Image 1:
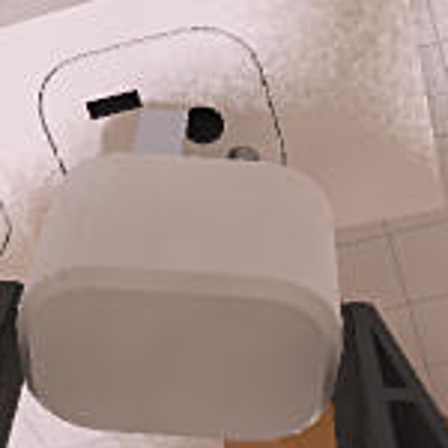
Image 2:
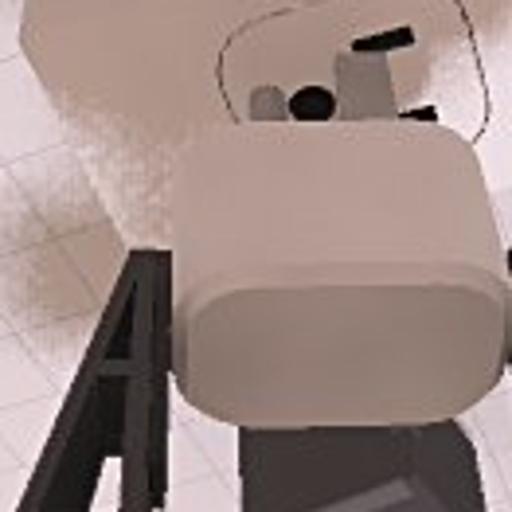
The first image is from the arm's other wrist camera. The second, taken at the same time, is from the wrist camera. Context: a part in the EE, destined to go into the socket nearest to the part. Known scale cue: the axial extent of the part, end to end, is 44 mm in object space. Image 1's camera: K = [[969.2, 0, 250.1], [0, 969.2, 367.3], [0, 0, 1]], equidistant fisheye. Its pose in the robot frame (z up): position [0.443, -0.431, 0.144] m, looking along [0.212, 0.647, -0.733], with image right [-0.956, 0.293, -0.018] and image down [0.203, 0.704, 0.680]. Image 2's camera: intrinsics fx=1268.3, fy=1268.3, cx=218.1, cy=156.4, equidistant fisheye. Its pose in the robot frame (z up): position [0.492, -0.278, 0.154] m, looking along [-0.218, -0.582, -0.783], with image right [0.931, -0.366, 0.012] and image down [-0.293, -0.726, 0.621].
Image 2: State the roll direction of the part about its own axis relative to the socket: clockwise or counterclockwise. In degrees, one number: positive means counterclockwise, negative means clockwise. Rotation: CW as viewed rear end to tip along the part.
-19.0
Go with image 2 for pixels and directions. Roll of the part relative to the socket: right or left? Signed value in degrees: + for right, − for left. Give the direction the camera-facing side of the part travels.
19.0
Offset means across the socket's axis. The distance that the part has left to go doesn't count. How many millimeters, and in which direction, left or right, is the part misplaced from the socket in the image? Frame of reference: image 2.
5 mm, left
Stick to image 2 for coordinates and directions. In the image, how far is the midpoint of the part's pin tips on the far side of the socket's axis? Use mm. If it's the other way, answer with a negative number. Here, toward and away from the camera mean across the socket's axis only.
-2
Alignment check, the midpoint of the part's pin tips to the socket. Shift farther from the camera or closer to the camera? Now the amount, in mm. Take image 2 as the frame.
farther, 2 mm
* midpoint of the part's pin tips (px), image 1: (200, 155)
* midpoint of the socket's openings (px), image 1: (162, 134)
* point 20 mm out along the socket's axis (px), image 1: (147, 212)
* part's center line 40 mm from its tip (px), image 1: (179, 346)
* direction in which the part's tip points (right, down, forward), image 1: [0.02, -0.68, 0.73]
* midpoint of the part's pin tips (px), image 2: (314, 98)
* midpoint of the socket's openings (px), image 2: (356, 93)
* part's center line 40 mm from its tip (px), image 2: (342, 333)
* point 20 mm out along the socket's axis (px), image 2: (374, 195)
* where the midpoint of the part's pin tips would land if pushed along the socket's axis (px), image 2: (312, 84)
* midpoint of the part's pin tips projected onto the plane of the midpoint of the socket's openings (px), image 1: (202, 145)
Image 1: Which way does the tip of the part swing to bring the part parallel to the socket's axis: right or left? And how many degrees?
0.0 degrees
